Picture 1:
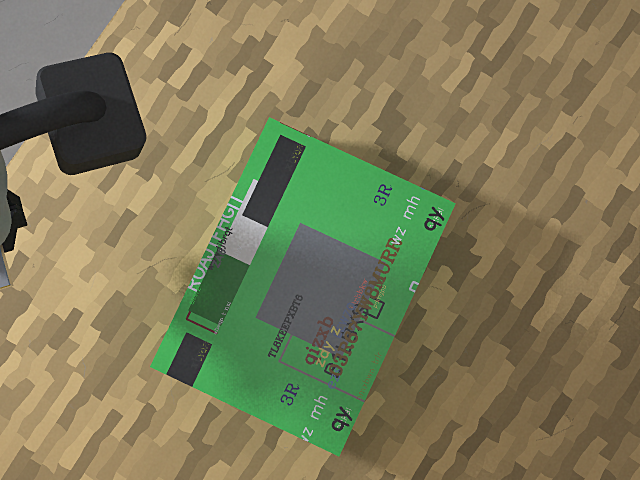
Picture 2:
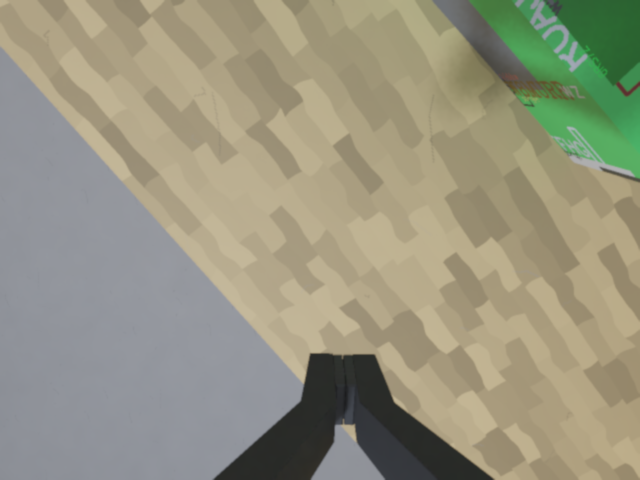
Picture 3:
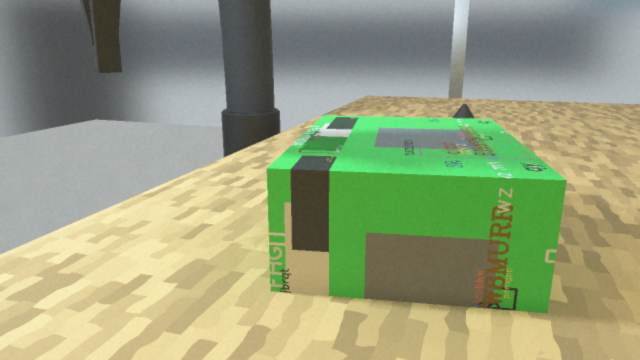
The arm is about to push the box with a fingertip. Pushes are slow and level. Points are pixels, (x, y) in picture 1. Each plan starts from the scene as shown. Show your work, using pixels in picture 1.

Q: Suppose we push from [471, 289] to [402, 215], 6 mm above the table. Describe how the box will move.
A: Center of mass: [304, 286]
Looking along the push, its line passes 81 mm right of the center of mass.
Pushing on the right turns it counterclockwise.
Answer: It slides, and turns counterclockwise by about 20° (seen from above).

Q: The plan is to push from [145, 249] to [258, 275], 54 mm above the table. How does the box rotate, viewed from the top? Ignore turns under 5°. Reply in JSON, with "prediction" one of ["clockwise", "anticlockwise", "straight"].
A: Center of mass: [304, 286]
The line of the push goes through the center of mass.
That leaves almost no lever to turn it.
Answer: {"prediction": "straight"}
